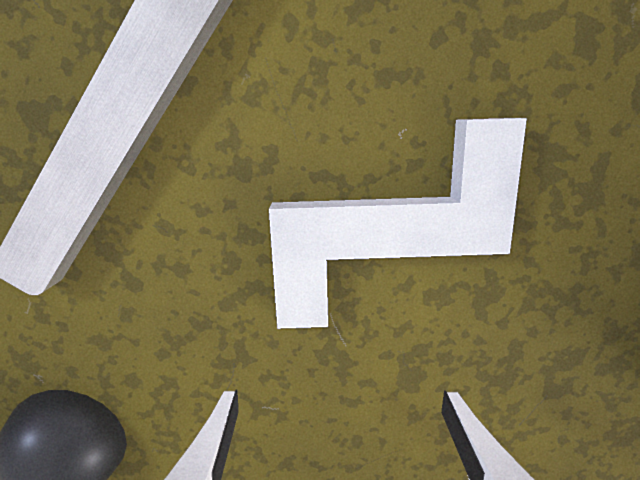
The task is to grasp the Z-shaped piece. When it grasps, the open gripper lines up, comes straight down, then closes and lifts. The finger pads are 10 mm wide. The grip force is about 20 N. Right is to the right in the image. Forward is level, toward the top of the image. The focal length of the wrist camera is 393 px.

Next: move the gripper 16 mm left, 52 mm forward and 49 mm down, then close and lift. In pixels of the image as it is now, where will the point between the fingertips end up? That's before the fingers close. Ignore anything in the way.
(297, 223)

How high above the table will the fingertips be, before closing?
6 mm

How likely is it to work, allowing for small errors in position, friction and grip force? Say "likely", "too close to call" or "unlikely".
unlikely
